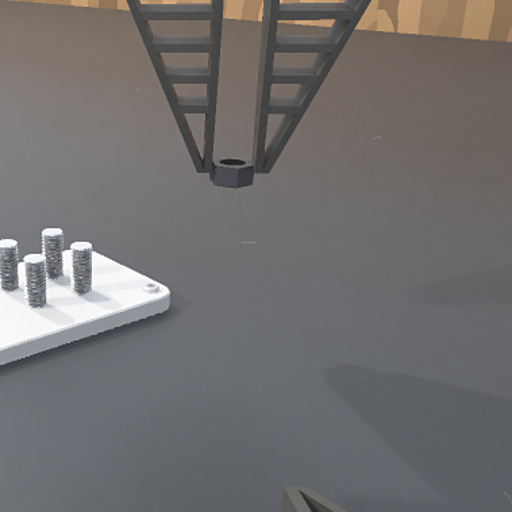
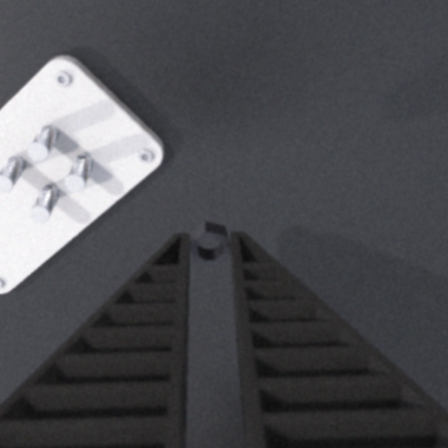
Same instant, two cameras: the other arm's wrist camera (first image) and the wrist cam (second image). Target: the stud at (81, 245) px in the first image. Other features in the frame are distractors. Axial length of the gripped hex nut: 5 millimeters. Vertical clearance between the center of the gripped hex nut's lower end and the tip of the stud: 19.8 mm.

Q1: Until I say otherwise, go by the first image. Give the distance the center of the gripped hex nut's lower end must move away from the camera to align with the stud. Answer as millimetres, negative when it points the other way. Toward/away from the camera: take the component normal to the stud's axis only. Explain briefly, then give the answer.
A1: The first image: leading end at (230, 182), stud at (81, 245)
The second image: leading end at (209, 238), stud at (74, 184)
Let g be the gap along the axis, d the offset away from the first image's camera, and s the offset to the right in the first image
s ≈ 37.6 mm
In the first image it looks 15.4 mm out along the axis: 0.93 g + 0.36 d - 0.03 s = 15.4
In the second image it looks 0.6 mm out along the axis: 0.53 g - 0.76 d - 0.38 s = 0.6
Solving: g = 20.0 mm, d = -5.7 mm
=> 5.7
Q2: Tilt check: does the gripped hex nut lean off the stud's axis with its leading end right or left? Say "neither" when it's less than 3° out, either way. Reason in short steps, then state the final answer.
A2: Leading end at (230, 182)
10 mm back along its center line: (234, 142)
If it were straight, that would be at (233, 142)
The difference has a component of 1.0 px right
At about 4.17 px/mm, that's 1.0 / 4.17 = 0.2 mm
Its tail end leans asin(0.2 / 10) = 1° that way, so its leading end points left
=> neither
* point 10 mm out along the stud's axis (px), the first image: (81, 209)
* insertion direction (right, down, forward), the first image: [0.02, 0.89, 0.45]
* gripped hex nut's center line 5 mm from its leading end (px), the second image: (210, 249)
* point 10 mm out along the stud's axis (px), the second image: (67, 202)
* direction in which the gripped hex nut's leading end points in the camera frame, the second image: [-0.04, -0.40, 0.92]
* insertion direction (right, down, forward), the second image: [-0.02, -0.42, 0.91]
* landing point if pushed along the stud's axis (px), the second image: (208, 198)
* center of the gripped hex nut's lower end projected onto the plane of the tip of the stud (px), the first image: (224, 256)
